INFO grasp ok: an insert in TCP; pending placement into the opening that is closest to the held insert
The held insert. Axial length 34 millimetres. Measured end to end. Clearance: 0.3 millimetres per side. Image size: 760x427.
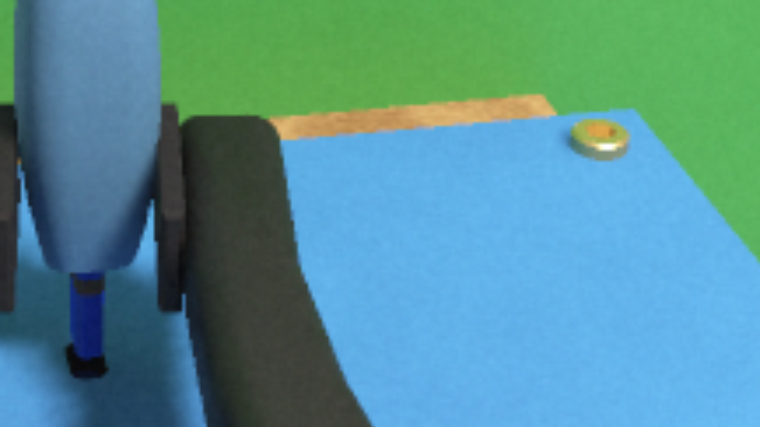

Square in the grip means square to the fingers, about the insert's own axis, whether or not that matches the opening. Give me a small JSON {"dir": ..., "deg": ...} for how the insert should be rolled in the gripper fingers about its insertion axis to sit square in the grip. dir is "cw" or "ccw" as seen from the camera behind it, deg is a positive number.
{"dir": "cw", "deg": 9.7}
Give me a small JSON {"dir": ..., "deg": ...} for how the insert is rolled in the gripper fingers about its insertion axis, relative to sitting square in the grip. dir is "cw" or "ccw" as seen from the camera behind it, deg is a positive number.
{"dir": "ccw", "deg": 9.7}
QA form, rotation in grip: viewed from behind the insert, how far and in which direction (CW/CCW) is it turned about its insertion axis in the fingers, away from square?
9.7° CCW
